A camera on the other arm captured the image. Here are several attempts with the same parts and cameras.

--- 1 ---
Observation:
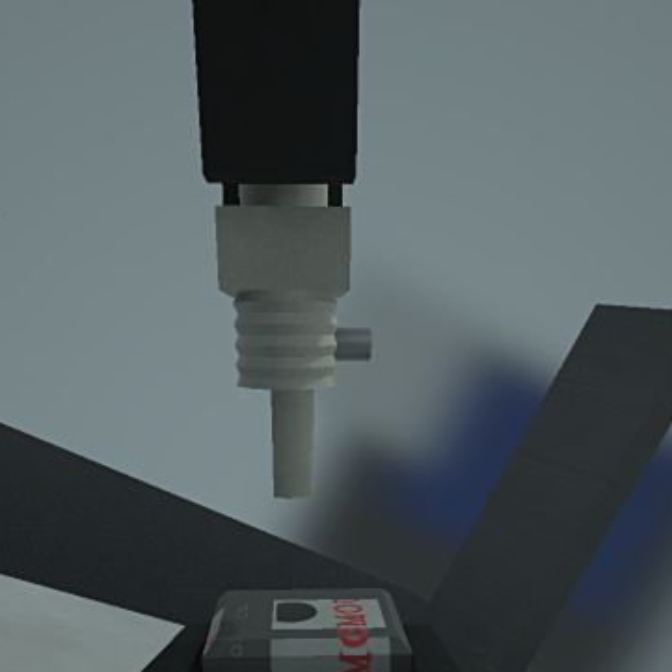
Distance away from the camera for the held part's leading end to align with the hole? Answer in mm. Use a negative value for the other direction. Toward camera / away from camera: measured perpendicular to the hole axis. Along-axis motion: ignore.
0.0
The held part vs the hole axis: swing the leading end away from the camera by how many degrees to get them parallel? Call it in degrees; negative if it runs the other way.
0
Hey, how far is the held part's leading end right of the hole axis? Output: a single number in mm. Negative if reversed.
0.0
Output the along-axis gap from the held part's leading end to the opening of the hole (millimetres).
20.8 mm

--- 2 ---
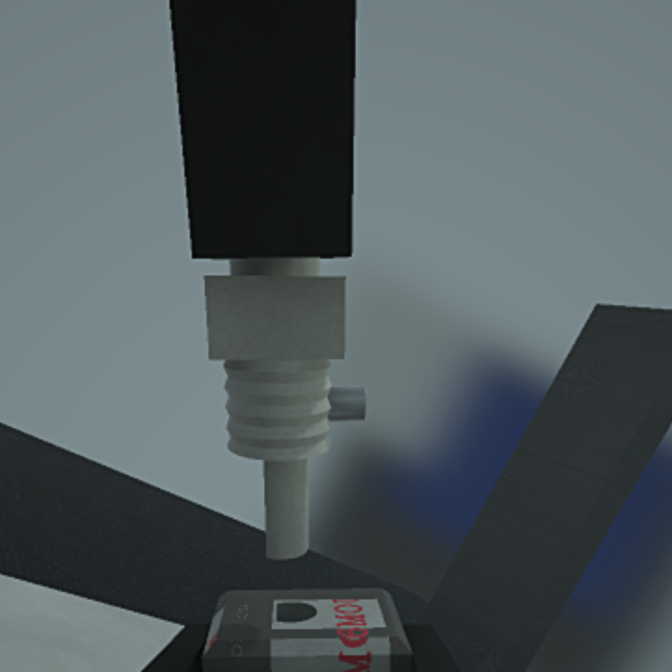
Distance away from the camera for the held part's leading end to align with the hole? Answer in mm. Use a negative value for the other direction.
4.5
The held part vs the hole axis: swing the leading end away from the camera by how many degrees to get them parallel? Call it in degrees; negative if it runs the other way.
-2
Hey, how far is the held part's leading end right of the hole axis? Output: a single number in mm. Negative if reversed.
-1.3
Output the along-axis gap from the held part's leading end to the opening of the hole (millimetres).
12.6 mm

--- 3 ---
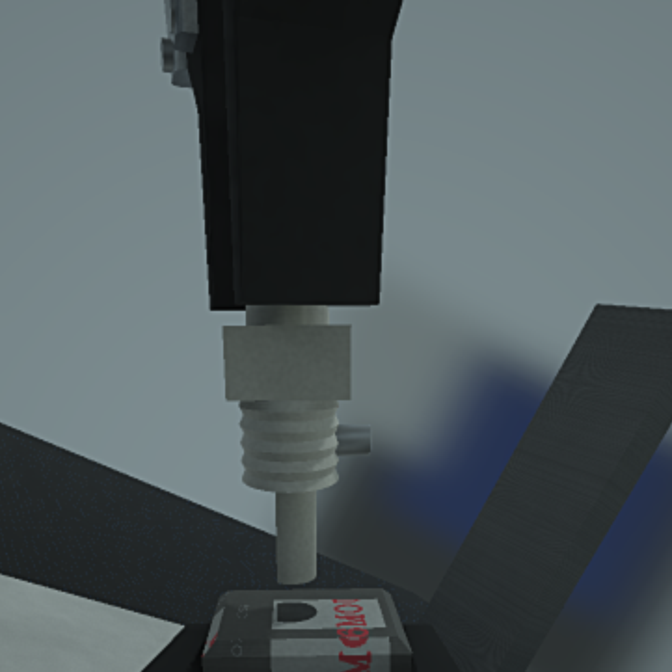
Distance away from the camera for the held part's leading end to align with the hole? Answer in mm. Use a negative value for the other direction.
0.0
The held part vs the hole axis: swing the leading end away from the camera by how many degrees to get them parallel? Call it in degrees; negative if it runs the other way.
0
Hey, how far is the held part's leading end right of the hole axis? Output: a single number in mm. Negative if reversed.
0.3
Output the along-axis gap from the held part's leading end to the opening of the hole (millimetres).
6.5 mm

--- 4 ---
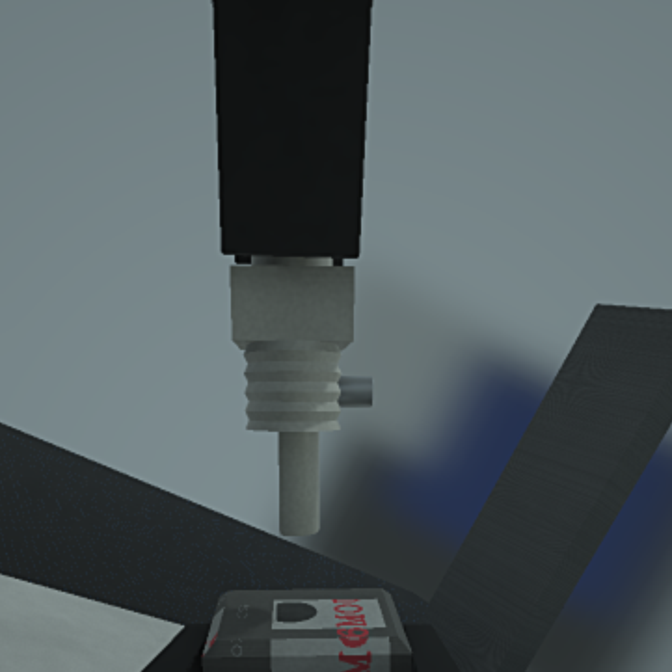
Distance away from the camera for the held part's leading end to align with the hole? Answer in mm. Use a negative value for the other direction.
-2.2
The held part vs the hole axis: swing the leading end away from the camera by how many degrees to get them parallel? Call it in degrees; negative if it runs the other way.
5
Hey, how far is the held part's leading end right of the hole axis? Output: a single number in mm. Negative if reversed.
0.7
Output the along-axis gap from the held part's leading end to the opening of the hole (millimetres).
13.7 mm

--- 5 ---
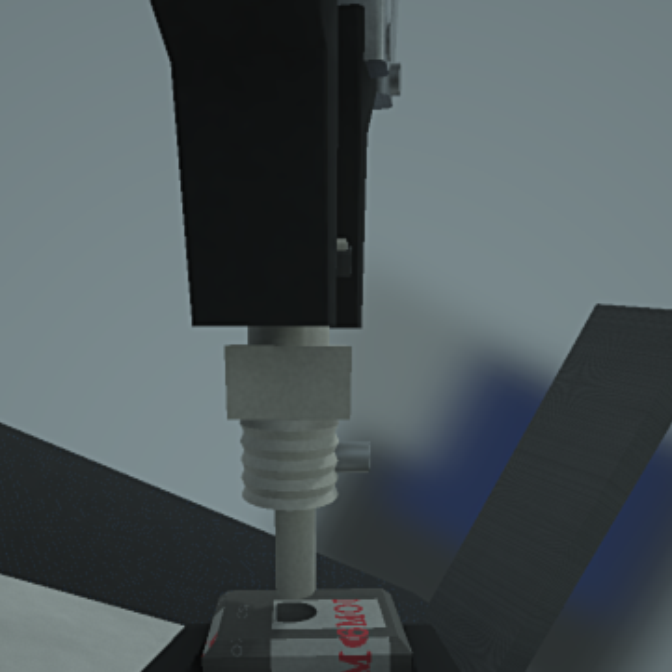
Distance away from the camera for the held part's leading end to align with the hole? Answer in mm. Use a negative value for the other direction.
0.0
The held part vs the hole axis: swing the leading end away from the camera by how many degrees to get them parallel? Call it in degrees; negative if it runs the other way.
0
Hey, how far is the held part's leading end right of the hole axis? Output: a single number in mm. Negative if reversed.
0.0
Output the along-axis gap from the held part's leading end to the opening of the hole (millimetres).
3.8 mm

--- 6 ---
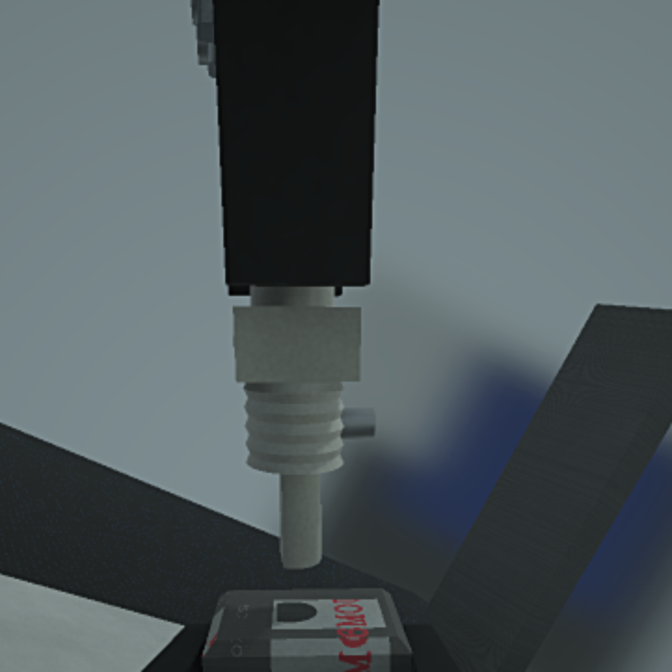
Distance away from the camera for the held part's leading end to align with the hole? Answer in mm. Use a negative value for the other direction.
-0.9
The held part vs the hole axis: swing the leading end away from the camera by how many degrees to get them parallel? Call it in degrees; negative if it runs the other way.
0
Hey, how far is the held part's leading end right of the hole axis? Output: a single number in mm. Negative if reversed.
1.0
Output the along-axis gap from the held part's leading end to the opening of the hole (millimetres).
8.9 mm

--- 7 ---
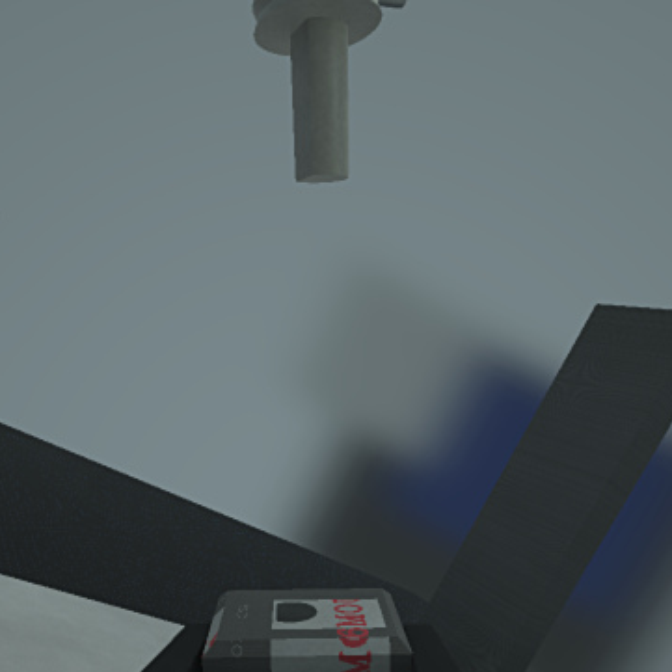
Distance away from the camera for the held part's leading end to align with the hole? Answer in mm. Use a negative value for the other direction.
-0.2
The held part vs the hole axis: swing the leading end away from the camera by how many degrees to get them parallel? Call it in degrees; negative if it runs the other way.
-4
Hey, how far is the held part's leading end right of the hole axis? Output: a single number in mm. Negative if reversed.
5.0
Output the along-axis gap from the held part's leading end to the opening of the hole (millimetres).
65.4 mm

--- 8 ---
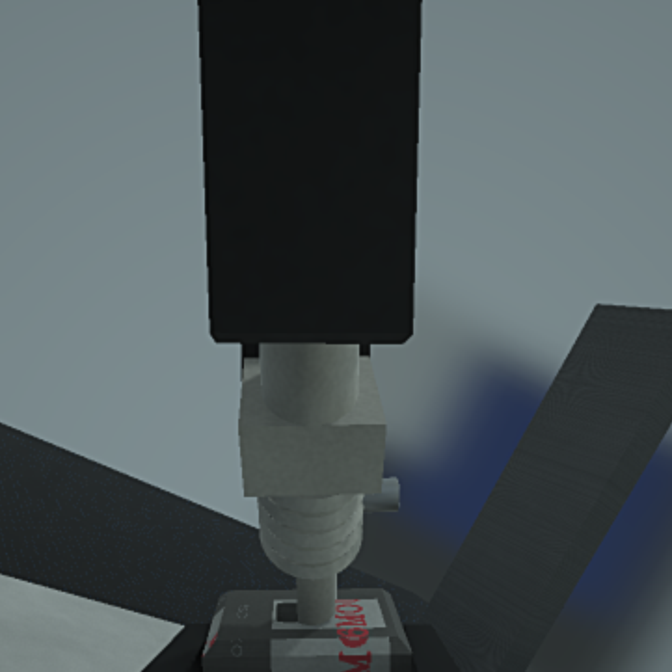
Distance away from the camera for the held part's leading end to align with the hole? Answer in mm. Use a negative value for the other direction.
2.4
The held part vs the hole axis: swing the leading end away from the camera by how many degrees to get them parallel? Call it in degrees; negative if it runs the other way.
-22
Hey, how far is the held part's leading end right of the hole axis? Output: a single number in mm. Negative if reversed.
3.4
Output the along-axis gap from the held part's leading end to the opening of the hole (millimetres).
1.6 mm
